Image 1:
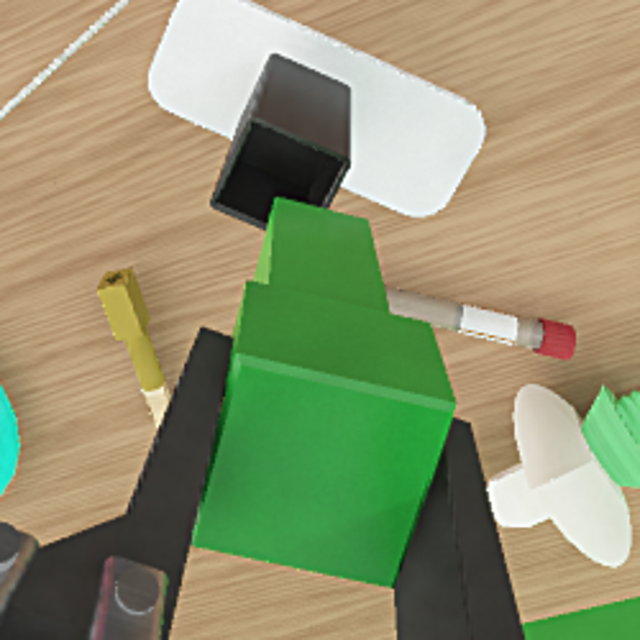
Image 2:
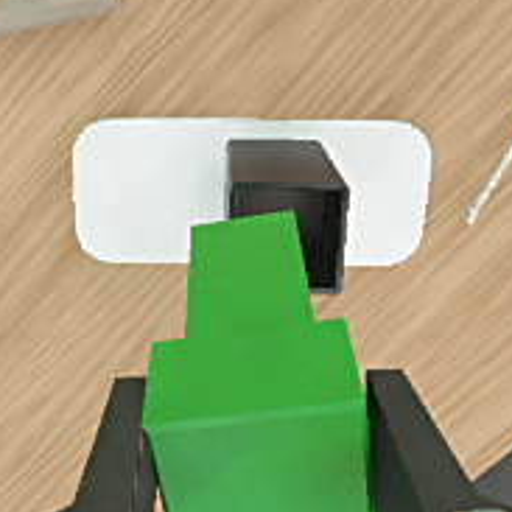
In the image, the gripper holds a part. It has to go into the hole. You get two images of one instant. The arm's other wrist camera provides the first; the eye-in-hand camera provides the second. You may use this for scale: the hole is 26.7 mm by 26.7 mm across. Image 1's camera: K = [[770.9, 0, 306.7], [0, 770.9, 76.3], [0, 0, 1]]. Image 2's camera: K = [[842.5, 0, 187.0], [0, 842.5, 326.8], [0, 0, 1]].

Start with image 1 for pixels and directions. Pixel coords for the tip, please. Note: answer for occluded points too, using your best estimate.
(309, 249)

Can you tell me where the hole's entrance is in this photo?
(279, 183)

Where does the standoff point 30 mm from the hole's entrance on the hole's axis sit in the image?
(268, 242)

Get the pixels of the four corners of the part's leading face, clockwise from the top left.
(279, 200), (362, 220), (339, 297), (258, 278)

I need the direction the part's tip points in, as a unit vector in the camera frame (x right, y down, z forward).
[-0.01, -0.20, 0.98]

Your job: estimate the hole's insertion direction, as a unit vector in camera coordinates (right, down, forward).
[0.05, -0.33, 0.94]

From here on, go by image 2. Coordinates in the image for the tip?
(248, 261)

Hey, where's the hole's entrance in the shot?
(287, 240)

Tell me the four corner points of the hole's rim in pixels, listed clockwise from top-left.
(237, 189), (343, 190), (335, 289), (234, 287)

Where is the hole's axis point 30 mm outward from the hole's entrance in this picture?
(299, 280)

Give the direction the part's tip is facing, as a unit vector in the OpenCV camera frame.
[0.03, -0.53, 0.85]

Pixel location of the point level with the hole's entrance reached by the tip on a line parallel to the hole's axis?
(244, 232)

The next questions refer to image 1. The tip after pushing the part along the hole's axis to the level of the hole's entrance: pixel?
(314, 205)

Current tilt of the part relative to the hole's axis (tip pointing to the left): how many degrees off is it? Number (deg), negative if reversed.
3

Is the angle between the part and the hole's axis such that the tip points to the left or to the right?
Left

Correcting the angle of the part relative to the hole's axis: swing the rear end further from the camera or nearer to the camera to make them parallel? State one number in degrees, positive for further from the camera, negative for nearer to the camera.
8

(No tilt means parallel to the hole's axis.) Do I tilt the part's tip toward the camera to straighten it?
Yes.

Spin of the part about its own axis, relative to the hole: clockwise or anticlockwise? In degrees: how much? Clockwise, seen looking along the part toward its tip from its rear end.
10° anticlockwise

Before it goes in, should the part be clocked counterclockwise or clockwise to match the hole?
clockwise

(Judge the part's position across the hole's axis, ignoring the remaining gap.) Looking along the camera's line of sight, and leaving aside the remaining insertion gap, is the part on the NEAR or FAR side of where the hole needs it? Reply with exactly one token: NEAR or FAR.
FAR

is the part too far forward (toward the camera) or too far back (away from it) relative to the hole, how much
too far back, 5 mm

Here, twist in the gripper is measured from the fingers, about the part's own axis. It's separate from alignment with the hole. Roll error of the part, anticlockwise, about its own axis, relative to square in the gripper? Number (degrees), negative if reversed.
7

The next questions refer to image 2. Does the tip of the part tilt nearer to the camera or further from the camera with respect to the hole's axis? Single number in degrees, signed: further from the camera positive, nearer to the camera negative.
-8

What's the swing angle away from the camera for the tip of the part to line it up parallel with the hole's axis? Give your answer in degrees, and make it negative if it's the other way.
8

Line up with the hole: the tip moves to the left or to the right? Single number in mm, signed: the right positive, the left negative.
10

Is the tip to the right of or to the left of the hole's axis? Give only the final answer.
Left

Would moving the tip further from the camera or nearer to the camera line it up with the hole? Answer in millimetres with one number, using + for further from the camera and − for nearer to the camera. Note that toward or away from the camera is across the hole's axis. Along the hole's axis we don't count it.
5
